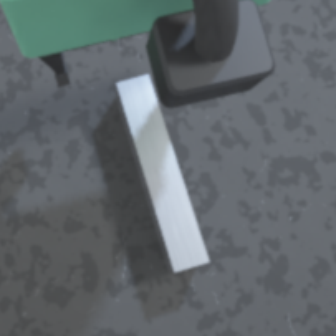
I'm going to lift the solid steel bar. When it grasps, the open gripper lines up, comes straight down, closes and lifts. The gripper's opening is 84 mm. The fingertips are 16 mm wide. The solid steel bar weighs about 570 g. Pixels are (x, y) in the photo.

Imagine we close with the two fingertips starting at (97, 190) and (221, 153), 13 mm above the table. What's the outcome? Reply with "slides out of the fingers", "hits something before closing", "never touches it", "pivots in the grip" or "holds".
holds
